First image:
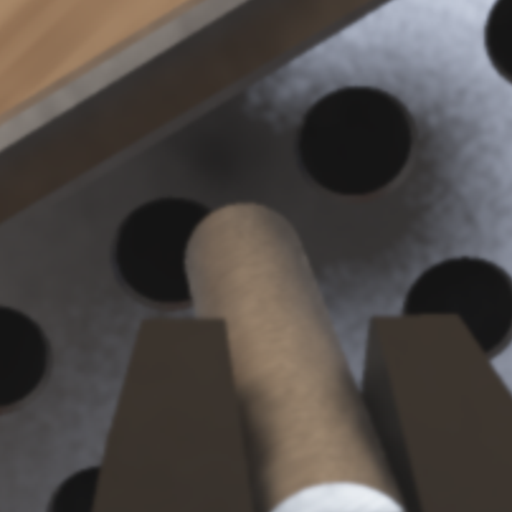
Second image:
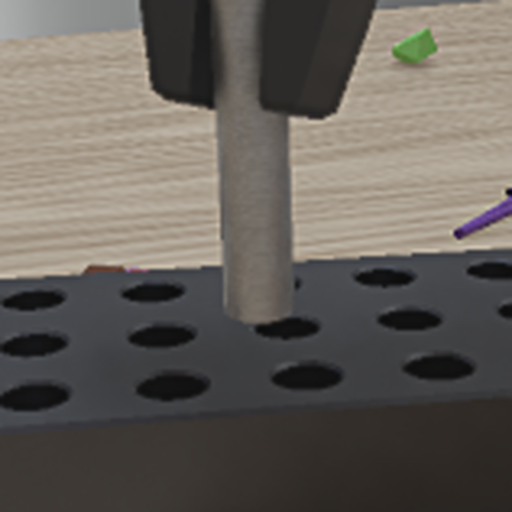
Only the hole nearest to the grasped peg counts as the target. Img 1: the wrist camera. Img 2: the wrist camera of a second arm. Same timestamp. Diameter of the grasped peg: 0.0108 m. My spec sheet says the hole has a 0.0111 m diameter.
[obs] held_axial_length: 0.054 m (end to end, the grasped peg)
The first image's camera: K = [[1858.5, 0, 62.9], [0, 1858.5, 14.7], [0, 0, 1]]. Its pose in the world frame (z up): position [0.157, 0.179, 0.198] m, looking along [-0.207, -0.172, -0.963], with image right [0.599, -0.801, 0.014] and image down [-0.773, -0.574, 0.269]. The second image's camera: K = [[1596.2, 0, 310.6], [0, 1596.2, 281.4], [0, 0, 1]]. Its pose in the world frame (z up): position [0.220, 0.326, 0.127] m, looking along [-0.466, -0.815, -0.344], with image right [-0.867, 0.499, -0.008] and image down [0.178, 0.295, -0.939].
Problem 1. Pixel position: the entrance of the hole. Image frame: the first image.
(171, 254)

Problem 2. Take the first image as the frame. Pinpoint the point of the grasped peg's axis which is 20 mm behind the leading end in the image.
(270, 346)

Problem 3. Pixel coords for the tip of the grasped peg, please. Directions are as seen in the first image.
(244, 259)

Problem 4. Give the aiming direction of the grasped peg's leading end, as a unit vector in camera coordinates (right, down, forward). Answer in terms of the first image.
[-0.01, -0.23, 0.97]

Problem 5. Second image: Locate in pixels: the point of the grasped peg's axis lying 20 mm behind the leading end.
(254, 185)

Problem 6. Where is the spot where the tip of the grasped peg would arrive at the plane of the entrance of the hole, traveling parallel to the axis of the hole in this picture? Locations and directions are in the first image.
(230, 211)

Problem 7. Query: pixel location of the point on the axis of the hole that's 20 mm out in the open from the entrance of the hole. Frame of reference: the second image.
(305, 255)

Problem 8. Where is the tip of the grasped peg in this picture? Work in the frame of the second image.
(259, 308)

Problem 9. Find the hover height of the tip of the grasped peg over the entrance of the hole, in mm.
12.0

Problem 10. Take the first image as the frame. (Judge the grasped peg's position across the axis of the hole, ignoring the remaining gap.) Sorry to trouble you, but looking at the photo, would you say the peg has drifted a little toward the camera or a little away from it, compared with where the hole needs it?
toward

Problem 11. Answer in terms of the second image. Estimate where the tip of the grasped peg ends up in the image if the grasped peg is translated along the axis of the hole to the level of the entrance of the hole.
(261, 380)

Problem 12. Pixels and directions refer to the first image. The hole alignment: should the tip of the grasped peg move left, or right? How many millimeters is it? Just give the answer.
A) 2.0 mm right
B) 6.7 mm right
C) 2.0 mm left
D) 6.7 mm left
D

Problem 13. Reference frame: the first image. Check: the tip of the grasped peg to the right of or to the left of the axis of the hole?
right

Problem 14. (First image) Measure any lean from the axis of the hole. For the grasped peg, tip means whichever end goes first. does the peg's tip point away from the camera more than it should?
yes

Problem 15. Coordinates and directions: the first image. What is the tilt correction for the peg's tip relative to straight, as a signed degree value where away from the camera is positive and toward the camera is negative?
-2°

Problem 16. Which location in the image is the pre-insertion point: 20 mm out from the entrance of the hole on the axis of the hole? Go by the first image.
(187, 342)

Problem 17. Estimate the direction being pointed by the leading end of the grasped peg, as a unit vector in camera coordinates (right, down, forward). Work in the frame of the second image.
[0.02, 0.92, 0.38]

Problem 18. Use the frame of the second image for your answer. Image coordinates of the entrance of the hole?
(306, 375)
